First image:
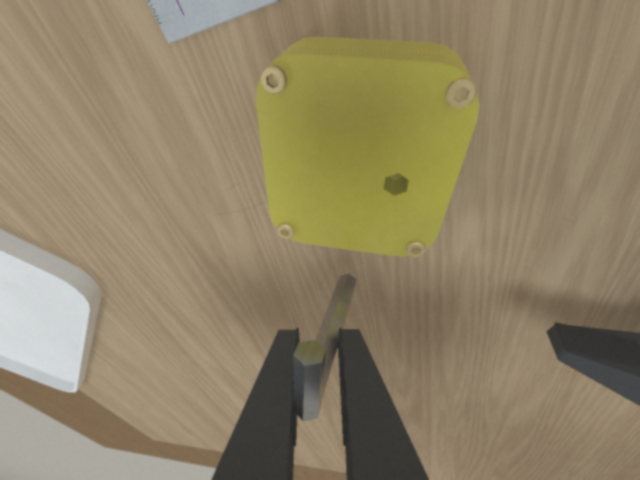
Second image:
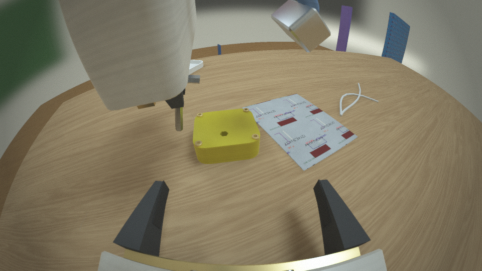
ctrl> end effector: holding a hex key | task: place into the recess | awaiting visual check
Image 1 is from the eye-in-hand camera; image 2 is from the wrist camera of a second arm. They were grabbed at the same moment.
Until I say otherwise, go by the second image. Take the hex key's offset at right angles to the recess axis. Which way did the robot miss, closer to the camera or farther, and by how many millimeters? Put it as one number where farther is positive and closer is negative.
+16.3 mm
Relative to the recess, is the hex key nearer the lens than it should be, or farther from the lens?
Farther
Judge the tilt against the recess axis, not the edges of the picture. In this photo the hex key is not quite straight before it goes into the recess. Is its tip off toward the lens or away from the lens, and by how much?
Toward the lens, 4°
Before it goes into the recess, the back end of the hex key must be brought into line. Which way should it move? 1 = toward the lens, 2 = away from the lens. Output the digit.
1
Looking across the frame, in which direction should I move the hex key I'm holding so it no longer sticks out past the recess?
To the right.
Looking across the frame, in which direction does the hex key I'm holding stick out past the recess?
To the left.
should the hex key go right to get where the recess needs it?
yes
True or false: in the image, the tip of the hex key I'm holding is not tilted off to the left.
False
